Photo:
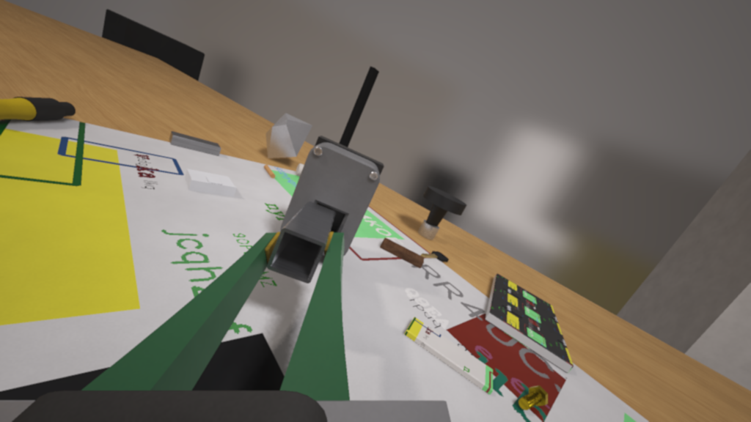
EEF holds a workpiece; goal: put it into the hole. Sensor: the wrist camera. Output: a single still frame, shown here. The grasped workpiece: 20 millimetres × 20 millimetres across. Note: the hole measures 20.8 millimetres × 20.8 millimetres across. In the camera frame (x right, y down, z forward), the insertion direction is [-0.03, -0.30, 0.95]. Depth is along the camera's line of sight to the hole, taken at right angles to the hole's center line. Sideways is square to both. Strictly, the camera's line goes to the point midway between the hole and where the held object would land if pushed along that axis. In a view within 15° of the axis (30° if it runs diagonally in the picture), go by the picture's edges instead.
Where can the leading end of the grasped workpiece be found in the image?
(316, 219)
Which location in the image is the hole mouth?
(325, 222)
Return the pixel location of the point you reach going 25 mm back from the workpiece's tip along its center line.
(311, 229)
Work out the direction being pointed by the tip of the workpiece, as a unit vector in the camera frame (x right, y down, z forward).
[-0.08, -0.19, 0.98]
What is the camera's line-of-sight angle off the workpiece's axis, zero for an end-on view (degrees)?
14
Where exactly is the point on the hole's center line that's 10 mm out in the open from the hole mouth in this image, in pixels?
(323, 227)
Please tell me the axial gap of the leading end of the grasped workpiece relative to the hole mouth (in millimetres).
2.2
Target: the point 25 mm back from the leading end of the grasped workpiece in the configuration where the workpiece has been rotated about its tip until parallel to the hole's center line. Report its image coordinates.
(310, 233)
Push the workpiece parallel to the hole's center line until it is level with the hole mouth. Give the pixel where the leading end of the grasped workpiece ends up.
(317, 218)
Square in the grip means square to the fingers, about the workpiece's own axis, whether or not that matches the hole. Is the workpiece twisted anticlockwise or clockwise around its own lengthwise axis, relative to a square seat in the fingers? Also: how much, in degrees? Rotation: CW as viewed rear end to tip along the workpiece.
24° clockwise
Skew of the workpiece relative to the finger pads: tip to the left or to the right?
Left
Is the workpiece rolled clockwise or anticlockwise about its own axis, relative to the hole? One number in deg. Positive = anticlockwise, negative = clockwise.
0
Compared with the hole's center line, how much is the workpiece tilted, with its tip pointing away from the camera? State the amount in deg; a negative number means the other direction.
7
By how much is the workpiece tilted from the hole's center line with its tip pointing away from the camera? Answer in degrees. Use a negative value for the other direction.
7
